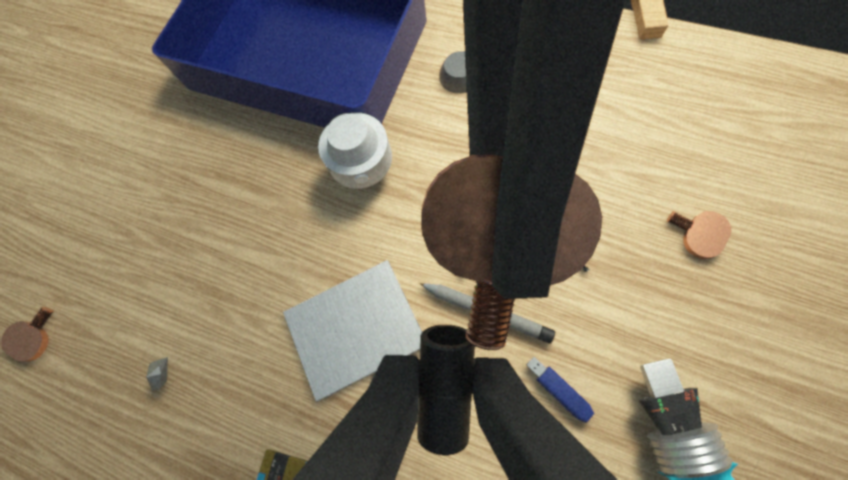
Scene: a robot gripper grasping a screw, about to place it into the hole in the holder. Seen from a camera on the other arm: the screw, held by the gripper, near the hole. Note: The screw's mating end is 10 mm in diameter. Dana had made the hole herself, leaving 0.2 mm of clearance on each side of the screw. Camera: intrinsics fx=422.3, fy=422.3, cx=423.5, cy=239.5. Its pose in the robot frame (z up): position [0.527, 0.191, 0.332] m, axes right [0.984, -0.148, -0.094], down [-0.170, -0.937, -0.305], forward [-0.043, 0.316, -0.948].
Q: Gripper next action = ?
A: Swing the screw's rear end 6° to the left, pivoting on its tip. Shift the screw 9 mm to the left and 2 mm away from the viewer. Then guide it straight in.
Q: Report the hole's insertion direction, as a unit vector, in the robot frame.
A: [-0.21, -0.83, -0.52]
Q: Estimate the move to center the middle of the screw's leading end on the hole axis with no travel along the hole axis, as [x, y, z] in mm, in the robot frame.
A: [-8.6, 3.2, -1.8]
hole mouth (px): [447, 335]
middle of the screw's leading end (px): [485, 340]
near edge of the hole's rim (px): [446, 345]
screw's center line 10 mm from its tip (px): [492, 302]
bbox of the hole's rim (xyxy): [427, 326, 468, 345]
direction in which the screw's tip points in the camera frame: [-0.14, 0.95, 0.27]
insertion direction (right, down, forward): [-0.03, 0.97, 0.24]
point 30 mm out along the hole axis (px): [453, 216]
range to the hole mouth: 10.7 cm
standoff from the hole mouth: 1 mm
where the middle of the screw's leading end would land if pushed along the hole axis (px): [485, 342]
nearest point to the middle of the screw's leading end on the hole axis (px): [448, 333]
